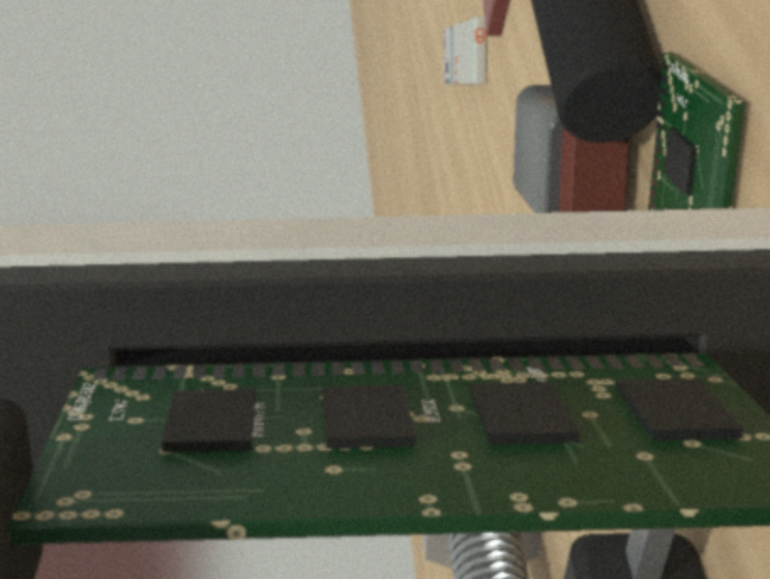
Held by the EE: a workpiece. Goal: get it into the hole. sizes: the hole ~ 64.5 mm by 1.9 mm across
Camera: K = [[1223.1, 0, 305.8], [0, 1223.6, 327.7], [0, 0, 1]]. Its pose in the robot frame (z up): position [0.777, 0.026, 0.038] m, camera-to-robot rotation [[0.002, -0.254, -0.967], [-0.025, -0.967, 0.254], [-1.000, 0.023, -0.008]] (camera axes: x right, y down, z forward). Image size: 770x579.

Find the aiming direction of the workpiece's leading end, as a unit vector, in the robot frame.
[-0.84, 0.54, 0.00]
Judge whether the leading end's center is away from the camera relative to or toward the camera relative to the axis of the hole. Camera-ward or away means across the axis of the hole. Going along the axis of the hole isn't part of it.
Toward
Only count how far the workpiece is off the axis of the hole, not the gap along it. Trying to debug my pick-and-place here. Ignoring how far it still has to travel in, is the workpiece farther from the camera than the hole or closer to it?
Closer
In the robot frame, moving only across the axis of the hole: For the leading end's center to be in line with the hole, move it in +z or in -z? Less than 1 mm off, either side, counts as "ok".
-z
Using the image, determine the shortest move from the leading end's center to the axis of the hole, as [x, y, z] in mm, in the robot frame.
[-0.7, -1.1, -2.2]
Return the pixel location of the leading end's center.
(394,367)
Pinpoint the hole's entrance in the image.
(408,352)
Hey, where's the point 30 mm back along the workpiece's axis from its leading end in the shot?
(426,494)
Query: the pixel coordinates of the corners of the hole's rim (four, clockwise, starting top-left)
(121,351), (693,337), (692,354), (122,367)
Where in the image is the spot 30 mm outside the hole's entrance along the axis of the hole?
(440,464)
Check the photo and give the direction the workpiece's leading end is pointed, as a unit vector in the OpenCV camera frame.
[-0.02, -0.31, 0.95]
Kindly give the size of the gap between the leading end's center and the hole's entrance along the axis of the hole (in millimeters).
8.3 mm
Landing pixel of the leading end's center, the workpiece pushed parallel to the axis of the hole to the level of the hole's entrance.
(388,342)
